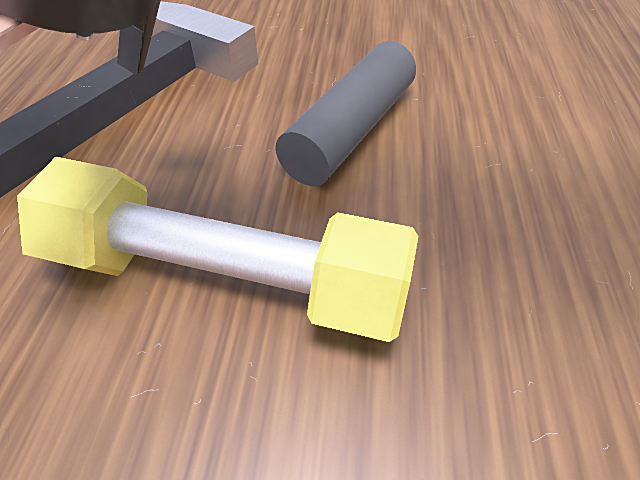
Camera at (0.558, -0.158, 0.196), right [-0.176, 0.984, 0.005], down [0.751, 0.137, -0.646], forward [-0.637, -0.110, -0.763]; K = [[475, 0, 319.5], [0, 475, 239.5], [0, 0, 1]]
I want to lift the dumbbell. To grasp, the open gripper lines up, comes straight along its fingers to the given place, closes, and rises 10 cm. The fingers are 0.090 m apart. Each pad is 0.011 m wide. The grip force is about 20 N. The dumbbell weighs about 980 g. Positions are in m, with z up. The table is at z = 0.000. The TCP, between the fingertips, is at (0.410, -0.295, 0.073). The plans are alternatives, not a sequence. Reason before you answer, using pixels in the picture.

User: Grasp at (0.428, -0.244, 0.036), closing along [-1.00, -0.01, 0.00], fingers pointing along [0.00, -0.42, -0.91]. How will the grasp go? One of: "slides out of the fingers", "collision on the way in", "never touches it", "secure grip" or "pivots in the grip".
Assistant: Open fingertips: (138, 310) and (211, 162)
Their height above the table: 0.036 m
Way in: clear.
The fingers overlap it by 0.003 m from their tips.
They meet a corner or a slope.
That's too steep for friction to hold.
Answer: slides out of the fingers

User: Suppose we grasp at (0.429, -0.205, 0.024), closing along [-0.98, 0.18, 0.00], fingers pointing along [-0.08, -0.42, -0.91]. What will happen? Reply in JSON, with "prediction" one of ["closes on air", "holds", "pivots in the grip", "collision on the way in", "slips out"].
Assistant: Open fingertips: (217, 337) and (302, 192)
Their height above the table: 0.024 m
Way in: clear.
The fingers overlap it by 0.015 m from their tips.
Width at the pads: 0.024 m
Once gripped, the pads press on it about 10° from head-on.
Weight: about 980 g
Center of mass: (218, 247)
That's more twist than the pads can resist.
Answer: {"prediction": "pivots in the grip"}

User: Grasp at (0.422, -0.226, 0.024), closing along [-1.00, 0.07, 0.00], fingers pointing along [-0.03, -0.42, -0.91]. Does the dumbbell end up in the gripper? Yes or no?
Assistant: Open fingertips: (187, 318) and (257, 177)
Their height above the table: 0.024 m
Way in: clear.
The fingers overlap it by 0.016 m from their tips.
Width at the pads: 0.023 m
Once gripped, the pads press on it head-on.
Weight: about 980 g
Center of mass: (218, 247)
The pads can hold that.
Answer: Yes
